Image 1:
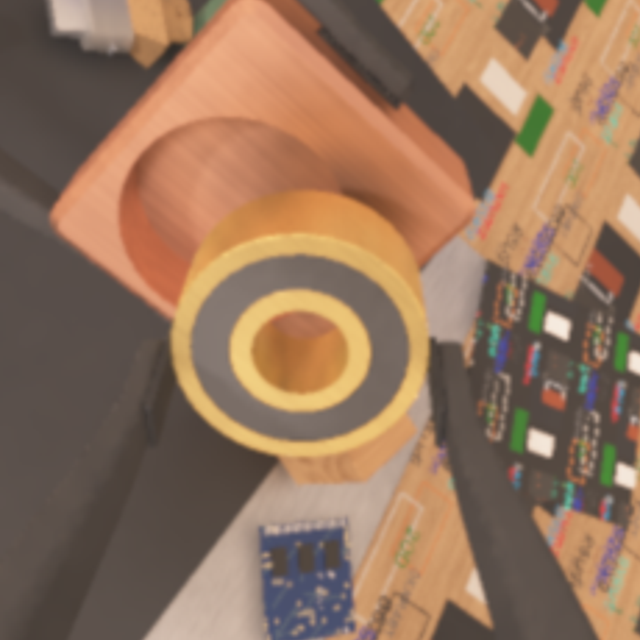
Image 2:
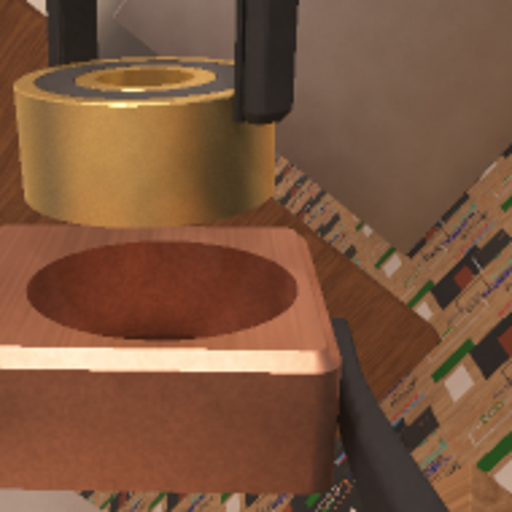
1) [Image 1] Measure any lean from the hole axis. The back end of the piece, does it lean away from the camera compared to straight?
No
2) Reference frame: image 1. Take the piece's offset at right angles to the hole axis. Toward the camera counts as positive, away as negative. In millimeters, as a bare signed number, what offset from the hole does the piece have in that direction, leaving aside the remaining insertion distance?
-7.1
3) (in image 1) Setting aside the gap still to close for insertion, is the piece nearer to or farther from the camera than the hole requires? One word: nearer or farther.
farther
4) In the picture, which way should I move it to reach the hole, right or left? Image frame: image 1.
left
